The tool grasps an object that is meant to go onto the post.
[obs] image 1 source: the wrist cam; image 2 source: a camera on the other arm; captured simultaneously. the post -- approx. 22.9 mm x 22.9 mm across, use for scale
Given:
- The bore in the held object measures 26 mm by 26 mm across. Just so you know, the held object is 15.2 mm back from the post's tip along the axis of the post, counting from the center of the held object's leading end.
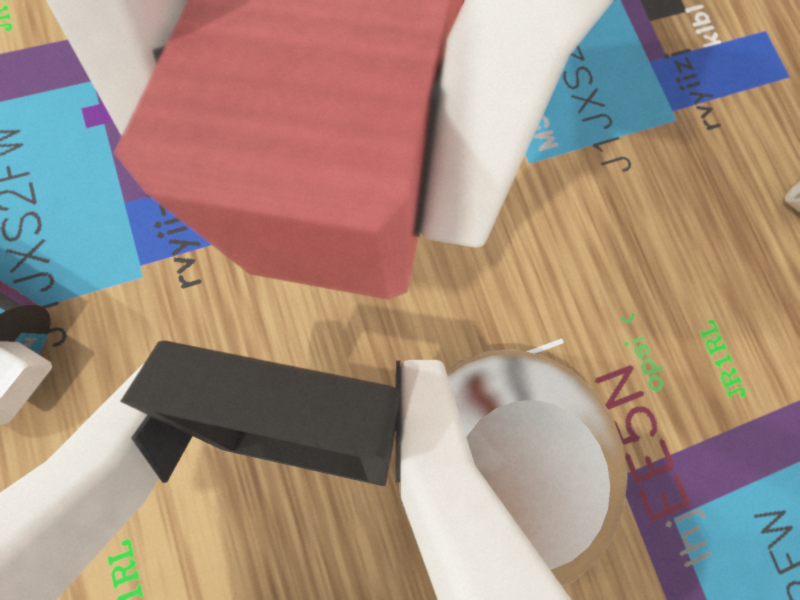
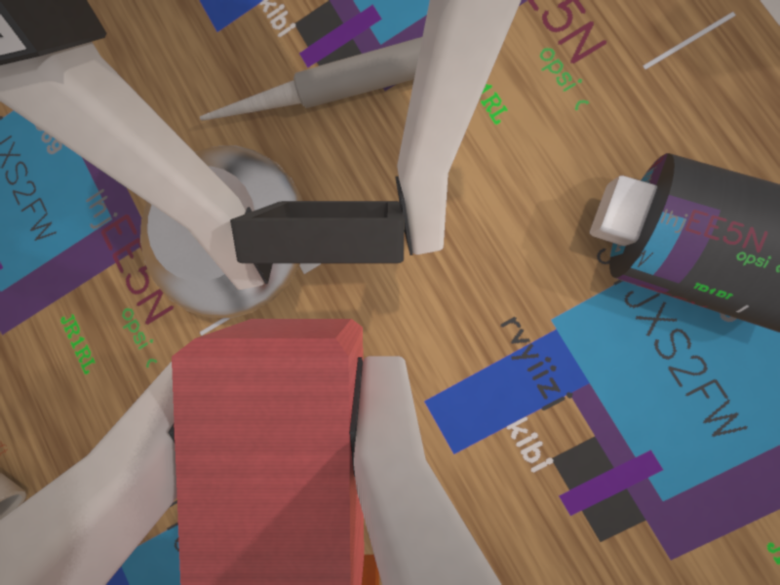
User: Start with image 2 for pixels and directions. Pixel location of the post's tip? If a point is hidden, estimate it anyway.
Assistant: (286, 326)
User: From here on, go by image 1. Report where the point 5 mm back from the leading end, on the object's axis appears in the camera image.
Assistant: (288, 431)
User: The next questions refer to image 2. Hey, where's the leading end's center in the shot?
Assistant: (332, 244)
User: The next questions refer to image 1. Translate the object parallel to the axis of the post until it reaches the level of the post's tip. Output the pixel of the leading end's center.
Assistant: (323, 311)
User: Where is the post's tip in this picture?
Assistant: (295, 259)
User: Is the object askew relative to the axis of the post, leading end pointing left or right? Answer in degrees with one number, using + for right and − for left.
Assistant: 6
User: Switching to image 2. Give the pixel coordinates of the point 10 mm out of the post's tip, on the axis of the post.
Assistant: (285, 264)
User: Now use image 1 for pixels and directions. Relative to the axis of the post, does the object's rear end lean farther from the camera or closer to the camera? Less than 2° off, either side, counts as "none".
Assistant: closer
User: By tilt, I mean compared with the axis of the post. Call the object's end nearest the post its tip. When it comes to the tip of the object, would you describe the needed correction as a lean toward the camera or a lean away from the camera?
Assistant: Toward
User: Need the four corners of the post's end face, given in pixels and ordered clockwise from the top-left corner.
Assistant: (146, 194), (375, 232), (389, 299), (249, 274)
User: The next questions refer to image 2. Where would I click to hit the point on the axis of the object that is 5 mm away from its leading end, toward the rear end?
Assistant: (331, 223)
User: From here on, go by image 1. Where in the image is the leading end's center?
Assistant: (300, 400)
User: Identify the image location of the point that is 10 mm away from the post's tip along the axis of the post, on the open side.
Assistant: (267, 353)
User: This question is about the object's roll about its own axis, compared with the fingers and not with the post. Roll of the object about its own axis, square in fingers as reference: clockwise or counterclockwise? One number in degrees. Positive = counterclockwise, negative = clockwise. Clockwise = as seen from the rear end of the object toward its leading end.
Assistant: -2
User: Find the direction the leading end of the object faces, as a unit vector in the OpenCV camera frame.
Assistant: [0.19, -0.82, 0.54]
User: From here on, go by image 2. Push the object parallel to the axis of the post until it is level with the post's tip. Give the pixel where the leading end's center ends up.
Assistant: (333, 309)
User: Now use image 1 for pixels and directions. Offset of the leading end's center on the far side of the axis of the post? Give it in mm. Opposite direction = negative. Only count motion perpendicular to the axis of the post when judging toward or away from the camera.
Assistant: 25.3
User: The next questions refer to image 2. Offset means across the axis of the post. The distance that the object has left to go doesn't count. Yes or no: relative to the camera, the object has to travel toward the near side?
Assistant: Yes
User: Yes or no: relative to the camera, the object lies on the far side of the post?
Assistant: Yes
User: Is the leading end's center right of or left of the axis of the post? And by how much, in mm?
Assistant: 8.8 mm right
